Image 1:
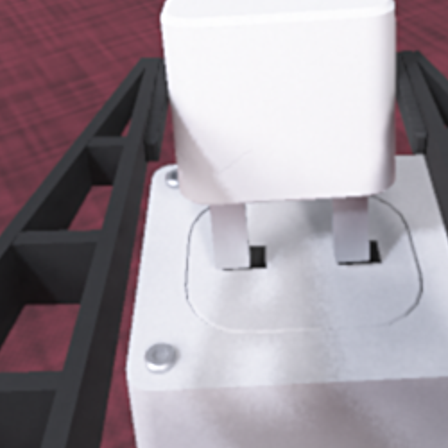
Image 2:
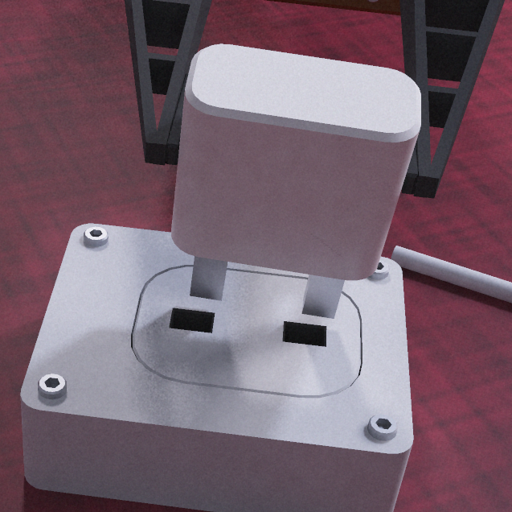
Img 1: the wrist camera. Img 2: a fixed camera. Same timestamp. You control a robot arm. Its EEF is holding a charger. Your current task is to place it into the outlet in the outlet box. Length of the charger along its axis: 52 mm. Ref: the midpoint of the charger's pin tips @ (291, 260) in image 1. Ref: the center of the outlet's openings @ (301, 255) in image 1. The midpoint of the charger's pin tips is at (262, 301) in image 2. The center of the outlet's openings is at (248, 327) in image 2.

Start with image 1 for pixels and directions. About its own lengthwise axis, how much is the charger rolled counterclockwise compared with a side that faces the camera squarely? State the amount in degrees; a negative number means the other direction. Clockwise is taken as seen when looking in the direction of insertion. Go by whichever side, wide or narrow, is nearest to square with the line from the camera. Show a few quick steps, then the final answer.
Across its leading end, its midline runs from (216, 264) to (367, 255)
Square to the camera, that would run from (216, 264) to (367, 256)
So it's rolled about 0°
Answer: 0

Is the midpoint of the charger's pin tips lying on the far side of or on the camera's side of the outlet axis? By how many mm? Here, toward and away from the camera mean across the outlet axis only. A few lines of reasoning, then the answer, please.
Image 1: leading end at (291, 260), outlet at (301, 255)
Image 2: leading end at (262, 301), outlet at (248, 327)
Let g be the gap along the axis, d the offset away from image 1's camera, and s the offset to the right in image 1
s ≈ -1.8 mm
In image 1 it looks -0.9 mm out along the axis: 0.71 g + 0.71 d + 0.01 s = -0.9
In image 2 it looks 5.3 mm out along the axis: 0.76 g - 0.65 d + 0.03 s = 5.3
Solving: g = 3.2 mm, d = -4.5 mm
Answer: Camera's side, 4.5 mm

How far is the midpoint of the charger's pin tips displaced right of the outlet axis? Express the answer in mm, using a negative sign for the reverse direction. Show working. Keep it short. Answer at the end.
Leading end at (291, 260), outlet at (301, 255)
Gap along the axis ≈ 3.2 mm
Pushed straight in, it lands at (291, 272)
Its miss has a component of 9.5 px left
Scale that way ≈ 5.25 px/mm
Offset = 9.5 / 5.25 = 1.8 mm
Answer: -1.8

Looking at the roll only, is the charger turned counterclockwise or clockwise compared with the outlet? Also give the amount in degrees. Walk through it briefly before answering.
Across its leading end, its midline runs from (216, 264) to (367, 255)
Matched to the outlet, that would run from (216, 265) to (367, 254)
So it's rolled about 1° clockwise
Answer: Clockwise, 1°

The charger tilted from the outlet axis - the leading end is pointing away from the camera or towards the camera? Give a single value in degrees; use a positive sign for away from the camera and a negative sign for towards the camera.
-8

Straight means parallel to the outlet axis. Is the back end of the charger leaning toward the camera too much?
No

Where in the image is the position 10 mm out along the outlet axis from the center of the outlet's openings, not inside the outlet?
(301, 215)

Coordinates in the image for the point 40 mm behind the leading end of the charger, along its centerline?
(280, 62)

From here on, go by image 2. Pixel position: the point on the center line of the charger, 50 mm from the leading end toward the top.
(303, 96)

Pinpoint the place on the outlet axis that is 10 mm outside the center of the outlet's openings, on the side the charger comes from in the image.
(253, 287)

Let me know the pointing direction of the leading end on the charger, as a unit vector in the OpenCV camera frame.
[-0.07, 0.65, 0.75]

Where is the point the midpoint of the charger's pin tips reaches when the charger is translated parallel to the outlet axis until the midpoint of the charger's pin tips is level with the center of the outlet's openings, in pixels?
(260, 313)
